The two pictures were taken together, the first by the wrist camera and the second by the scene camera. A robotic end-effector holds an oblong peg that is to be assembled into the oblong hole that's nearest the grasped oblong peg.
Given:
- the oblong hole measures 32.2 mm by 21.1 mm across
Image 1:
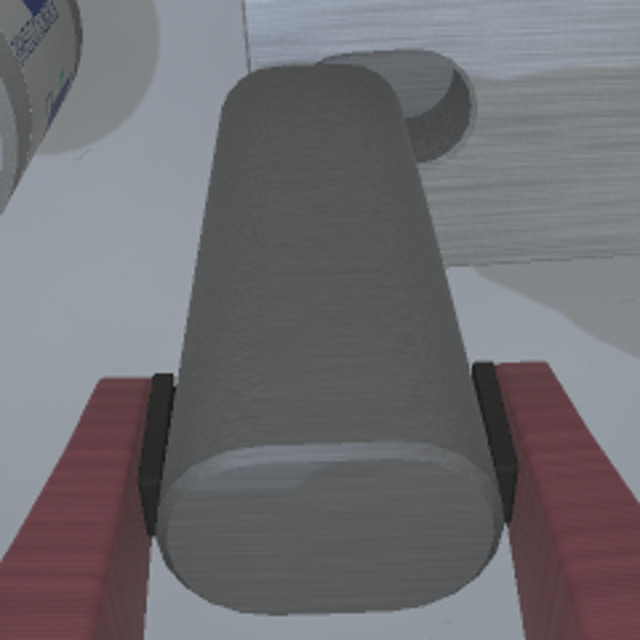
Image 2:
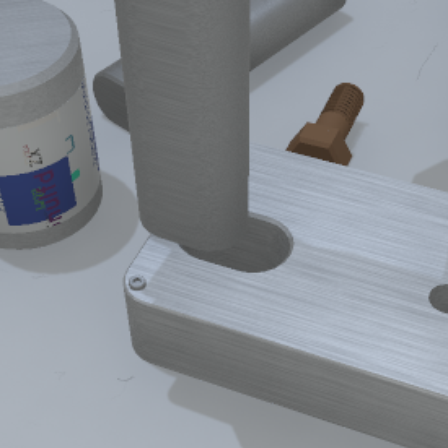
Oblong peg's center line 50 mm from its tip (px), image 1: (317, 248)
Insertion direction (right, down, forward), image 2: [0.02, 0.60, 0.80]
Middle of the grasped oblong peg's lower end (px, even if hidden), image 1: (311, 119)
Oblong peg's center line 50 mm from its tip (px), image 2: (185, 70)

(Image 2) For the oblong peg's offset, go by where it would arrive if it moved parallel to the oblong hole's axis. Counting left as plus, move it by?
-11 mm

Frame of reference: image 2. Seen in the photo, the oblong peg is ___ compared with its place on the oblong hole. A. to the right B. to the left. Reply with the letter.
B
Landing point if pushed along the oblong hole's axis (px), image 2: (194, 225)
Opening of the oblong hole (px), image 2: (234, 237)

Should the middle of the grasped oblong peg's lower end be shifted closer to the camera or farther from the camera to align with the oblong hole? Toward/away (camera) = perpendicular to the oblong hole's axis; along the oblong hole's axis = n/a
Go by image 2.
Closer
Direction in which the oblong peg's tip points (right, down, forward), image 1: [0.01, -0.48, 0.88]
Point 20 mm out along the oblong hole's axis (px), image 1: (391, 156)
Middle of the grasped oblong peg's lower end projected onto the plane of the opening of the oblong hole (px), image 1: (311, 116)

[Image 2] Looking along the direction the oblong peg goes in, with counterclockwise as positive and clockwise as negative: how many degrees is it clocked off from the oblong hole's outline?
-2°

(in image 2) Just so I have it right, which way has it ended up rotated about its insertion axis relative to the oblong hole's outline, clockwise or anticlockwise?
Clockwise
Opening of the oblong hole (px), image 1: (382, 113)
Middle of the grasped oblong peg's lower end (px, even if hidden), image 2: (193, 222)

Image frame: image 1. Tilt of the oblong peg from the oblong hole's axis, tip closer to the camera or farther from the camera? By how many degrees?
0°

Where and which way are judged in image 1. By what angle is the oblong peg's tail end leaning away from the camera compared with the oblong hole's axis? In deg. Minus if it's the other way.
0
